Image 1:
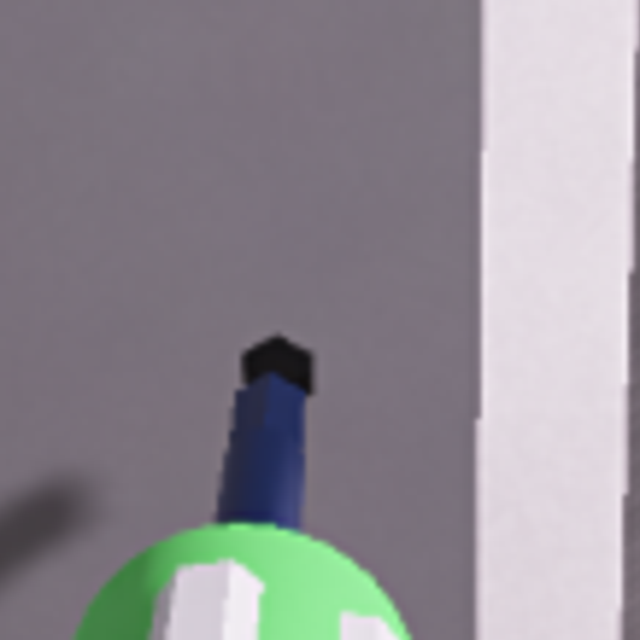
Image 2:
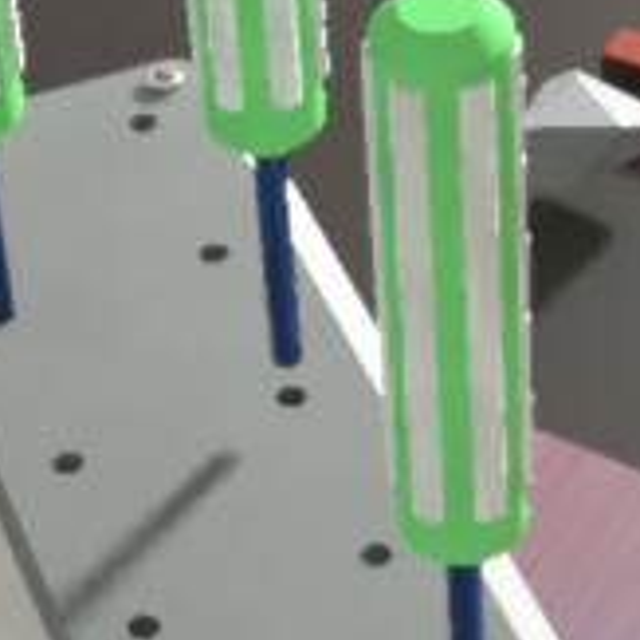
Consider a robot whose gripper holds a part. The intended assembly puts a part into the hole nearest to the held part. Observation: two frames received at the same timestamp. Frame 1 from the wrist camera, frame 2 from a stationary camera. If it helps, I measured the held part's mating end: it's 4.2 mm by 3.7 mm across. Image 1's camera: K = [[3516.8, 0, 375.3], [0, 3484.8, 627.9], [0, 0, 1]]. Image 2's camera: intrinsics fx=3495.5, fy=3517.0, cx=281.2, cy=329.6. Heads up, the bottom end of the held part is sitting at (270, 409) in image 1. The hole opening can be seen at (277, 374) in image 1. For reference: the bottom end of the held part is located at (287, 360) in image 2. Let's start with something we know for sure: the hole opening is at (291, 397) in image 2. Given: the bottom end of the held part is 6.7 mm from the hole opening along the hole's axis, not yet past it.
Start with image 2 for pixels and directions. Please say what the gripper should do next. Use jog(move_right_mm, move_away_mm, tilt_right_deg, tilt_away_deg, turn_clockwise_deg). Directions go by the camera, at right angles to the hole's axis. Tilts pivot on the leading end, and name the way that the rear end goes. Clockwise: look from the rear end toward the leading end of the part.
jog(0.2, 0.0, 0, 0, 0)
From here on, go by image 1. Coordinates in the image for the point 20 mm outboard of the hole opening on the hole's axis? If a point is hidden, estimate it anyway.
(266, 486)
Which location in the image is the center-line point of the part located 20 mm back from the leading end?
(258, 529)
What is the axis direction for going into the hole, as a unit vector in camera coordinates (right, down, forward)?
[0.00, -0.35, 0.94]
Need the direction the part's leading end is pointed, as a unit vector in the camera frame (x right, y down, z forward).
[0.00, -0.35, 0.94]
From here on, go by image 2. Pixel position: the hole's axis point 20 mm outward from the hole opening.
(281, 284)
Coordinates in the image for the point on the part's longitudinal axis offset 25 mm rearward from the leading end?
(274, 215)
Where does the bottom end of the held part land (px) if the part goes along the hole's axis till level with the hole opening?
(290, 397)
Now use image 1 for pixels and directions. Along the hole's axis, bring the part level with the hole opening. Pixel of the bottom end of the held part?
(274, 374)
